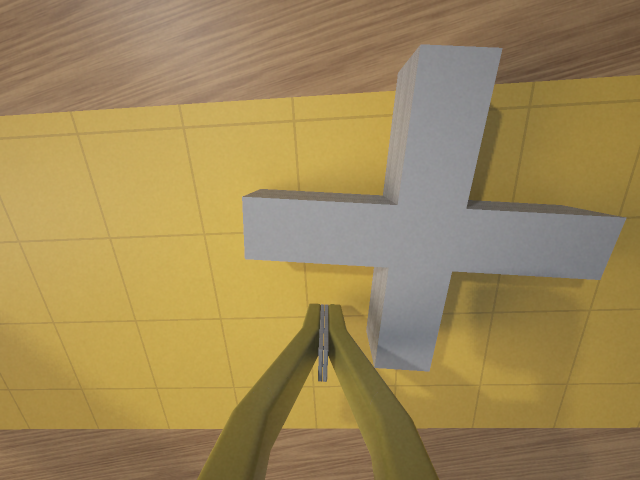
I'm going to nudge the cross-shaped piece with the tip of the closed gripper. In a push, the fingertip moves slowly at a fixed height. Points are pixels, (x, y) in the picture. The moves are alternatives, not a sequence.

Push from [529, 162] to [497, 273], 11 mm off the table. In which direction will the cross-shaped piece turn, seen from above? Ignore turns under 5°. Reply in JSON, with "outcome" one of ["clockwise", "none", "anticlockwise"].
{"outcome": "clockwise"}

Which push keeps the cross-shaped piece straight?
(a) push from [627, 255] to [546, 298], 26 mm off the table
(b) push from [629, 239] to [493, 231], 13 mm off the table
(b)

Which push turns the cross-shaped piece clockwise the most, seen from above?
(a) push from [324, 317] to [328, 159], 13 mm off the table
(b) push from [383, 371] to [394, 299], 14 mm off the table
(a)

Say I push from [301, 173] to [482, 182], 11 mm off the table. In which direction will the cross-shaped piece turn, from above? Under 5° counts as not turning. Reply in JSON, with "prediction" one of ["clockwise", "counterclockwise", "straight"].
{"prediction": "clockwise"}

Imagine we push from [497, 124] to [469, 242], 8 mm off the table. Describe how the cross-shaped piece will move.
It slides, and turns clockwise by about 20° (seen from above).

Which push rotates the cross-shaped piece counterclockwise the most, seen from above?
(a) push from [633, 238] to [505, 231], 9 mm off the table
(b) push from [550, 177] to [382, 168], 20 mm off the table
(b)
